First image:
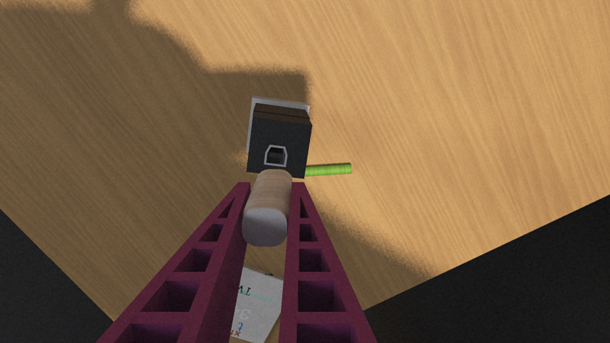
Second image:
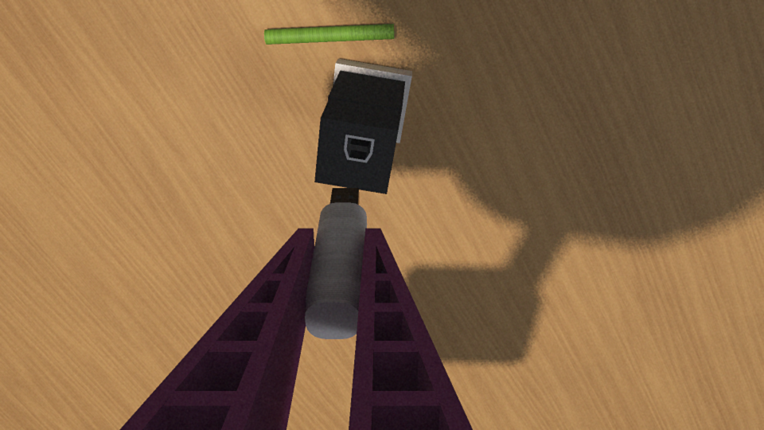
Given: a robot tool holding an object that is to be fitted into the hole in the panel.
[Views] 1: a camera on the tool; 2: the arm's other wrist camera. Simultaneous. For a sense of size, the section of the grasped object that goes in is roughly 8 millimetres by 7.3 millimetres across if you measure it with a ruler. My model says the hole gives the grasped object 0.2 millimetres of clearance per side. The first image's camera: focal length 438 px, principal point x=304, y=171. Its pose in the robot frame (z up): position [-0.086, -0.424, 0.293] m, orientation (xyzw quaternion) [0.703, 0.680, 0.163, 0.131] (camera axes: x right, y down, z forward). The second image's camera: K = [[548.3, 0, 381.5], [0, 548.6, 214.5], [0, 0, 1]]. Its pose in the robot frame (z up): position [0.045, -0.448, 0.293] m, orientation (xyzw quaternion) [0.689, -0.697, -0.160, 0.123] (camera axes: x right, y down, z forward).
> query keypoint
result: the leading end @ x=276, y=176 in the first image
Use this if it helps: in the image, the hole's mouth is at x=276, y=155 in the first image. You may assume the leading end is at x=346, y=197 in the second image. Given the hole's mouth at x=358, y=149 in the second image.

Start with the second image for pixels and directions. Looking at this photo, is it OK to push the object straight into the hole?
Not yet. Tilt the object's back end 4° to the left, pivoting on its leading end. Turn it 8° clockwise, as seen from its back end. Then slide it straight in.
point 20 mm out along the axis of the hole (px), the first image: x=276, y=166
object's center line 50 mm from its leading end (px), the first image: x=265, y=223
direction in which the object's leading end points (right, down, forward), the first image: [0.00, -0.25, 0.97]
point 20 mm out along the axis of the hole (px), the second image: x=351, y=175
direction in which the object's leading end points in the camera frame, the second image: [0.00, -0.54, 0.84]
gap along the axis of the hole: 34.9 mm
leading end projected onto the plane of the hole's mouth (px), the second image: x=358, y=149
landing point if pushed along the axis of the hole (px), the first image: x=276, y=155
